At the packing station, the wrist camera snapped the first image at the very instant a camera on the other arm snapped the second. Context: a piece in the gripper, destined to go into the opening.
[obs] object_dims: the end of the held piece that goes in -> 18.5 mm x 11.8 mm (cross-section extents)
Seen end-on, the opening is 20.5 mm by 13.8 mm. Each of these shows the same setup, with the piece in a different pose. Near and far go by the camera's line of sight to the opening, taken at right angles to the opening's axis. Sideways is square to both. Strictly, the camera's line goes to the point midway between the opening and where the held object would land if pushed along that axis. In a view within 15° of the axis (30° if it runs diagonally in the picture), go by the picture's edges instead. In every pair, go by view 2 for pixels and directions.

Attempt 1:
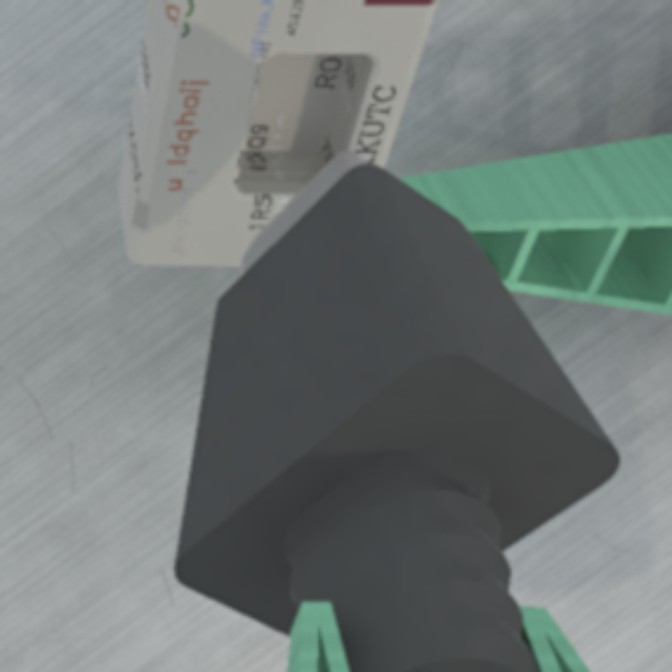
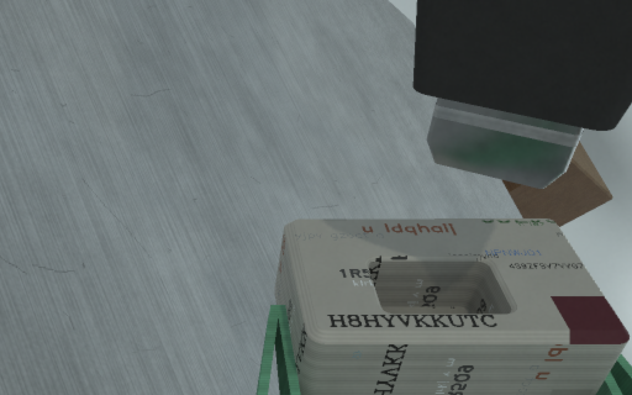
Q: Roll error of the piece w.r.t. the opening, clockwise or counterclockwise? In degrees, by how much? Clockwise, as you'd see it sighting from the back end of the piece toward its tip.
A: Clockwise, 31 degrees
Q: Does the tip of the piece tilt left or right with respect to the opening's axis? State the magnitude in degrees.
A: Right, 1 degree
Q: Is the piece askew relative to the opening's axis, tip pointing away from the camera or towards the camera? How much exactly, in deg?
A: Towards, 2 degrees
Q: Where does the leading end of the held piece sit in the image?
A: (494, 161)

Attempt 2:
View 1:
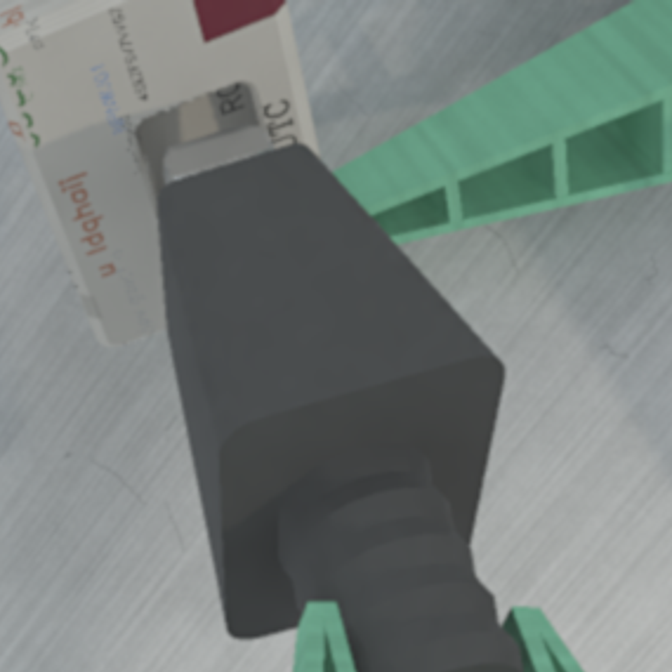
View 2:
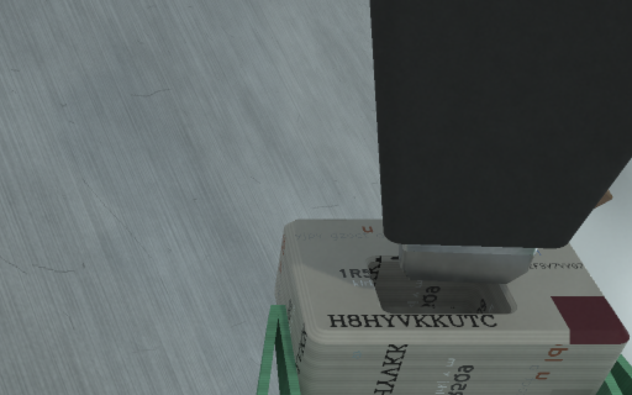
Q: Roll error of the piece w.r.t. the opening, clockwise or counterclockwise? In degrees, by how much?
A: Clockwise, 10 degrees
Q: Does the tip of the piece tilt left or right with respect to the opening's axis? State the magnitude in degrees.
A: Right, 3 degrees
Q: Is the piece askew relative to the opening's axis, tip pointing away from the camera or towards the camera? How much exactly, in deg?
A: Away, 8 degrees
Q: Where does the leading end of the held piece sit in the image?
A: (455, 260)

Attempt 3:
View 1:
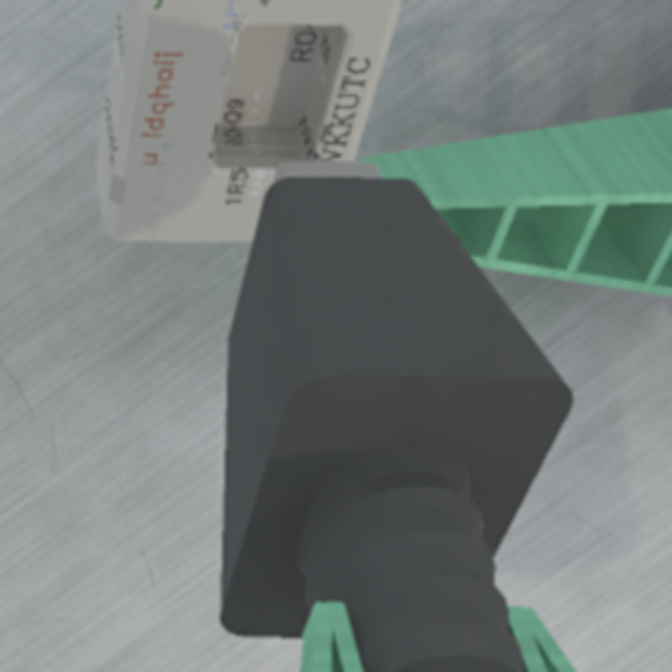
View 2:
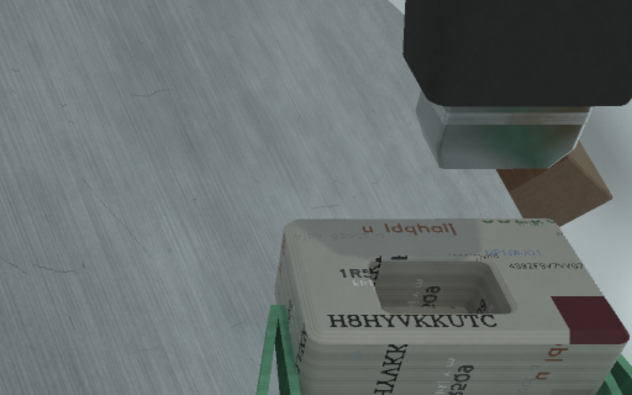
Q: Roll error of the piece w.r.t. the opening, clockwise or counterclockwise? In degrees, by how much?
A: 0 degrees
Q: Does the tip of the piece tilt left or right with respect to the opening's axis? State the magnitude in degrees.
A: 0 degrees
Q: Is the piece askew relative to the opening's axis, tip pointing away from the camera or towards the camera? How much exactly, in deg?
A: 0 degrees
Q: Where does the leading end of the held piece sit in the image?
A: (484, 150)

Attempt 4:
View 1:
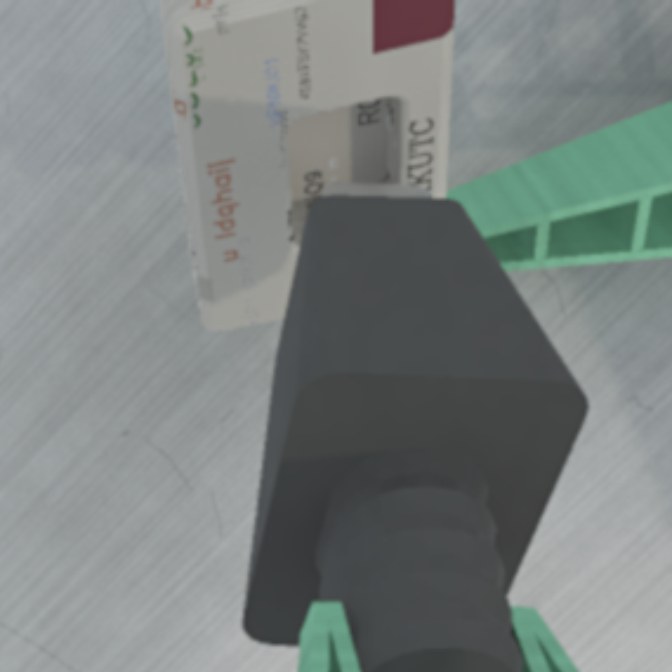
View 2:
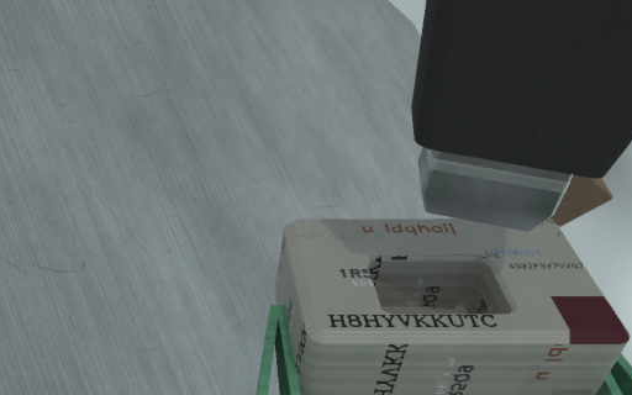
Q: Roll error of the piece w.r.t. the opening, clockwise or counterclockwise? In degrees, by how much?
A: Clockwise, 13 degrees
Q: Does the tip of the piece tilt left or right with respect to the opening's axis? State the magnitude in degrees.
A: Left, 3 degrees
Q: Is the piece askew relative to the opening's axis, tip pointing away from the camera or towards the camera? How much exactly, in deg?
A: Towards, 7 degrees
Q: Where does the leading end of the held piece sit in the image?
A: (474, 207)

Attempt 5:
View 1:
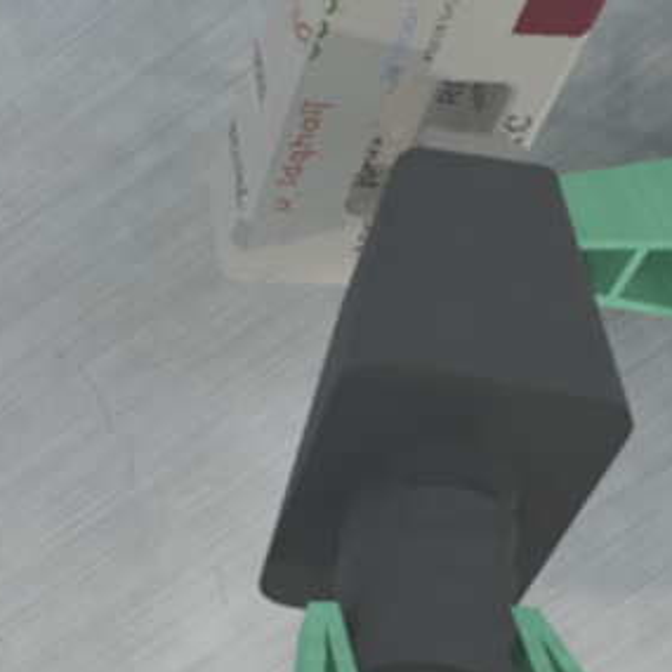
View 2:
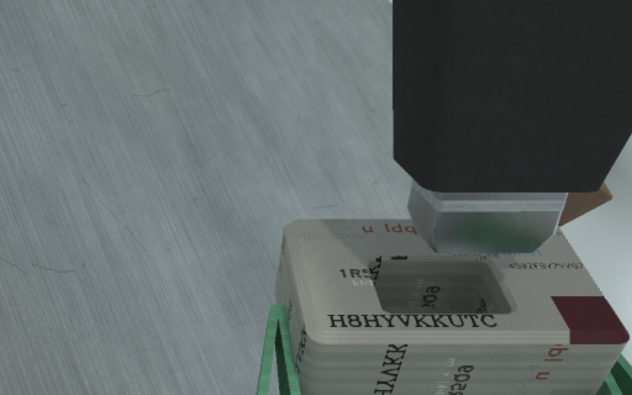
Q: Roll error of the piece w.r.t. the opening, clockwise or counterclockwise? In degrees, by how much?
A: Counterclockwise, 2 degrees
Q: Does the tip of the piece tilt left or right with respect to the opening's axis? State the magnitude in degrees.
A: Right, 5 degrees
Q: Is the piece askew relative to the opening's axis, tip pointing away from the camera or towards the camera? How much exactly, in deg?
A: Towards, 11 degrees
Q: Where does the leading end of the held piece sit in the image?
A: (472, 240)
